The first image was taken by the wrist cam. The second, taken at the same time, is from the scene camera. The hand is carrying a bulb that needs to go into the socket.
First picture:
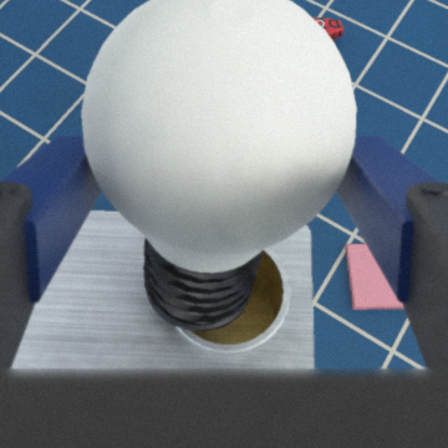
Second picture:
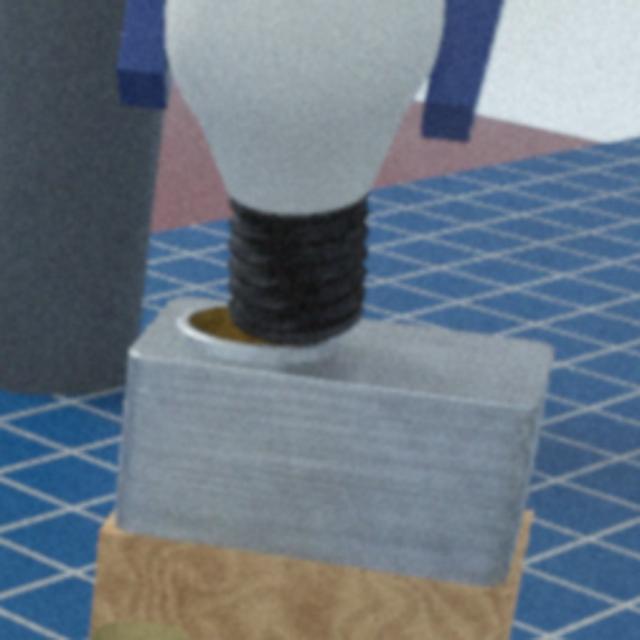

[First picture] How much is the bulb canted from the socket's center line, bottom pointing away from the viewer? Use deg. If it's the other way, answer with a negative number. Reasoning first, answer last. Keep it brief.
If it were straight, the bulb would be seen about 19° from end-on
It's seen about 31° from end-on
Its top leans 31 - 19 = 12° away from the viewer, so its bottom points toward the viewer
Answer: -12
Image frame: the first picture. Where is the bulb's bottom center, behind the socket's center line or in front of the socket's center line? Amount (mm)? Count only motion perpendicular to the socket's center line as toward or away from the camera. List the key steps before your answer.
The first picture: bottom at (198, 284), socket at (227, 288)
The second picture: bottom at (296, 315), socket at (257, 325)
Let g be the gap along the axis, d the offset away from the first picture's camera, and s the offset to the right in the first picture
s ≈ -7.0 mm
In the first picture it looks 0.5 mm out along the axis: 0.32 g + 0.94 d + 0.06 s = 0.5
In the second picture it looks 2.4 mm out along the axis: 0.96 g - 0.27 d + 0.03 s = 2.4
Solving: g = 2.7 mm, d = 0.0 mm
Answer: 0.0 mm
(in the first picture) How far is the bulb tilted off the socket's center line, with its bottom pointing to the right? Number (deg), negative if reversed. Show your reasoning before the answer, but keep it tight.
Bottom at (198, 284)
50 mm back along its center line: (216, 140)
If it were straight, that would be at (193, 187)
The difference has a component of 21.5 px to the right
At about 5.65 px/mm, that's 21.5 / 5.65 = 3.8 mm
Its top leans asin(3.8 / 50) = 4° that way, so its bottom points to the left
Answer: -4
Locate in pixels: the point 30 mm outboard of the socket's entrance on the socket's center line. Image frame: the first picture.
(230, 239)
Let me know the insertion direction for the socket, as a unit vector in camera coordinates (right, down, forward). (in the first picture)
[-0.01, 0.50, 0.87]
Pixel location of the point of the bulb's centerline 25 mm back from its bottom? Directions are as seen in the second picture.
(299, 188)
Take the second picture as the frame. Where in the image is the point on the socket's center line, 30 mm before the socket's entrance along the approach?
(277, 163)
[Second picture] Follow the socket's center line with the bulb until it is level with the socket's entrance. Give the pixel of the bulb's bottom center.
(294, 329)
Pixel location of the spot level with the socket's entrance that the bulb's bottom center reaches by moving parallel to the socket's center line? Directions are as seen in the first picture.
(198, 287)
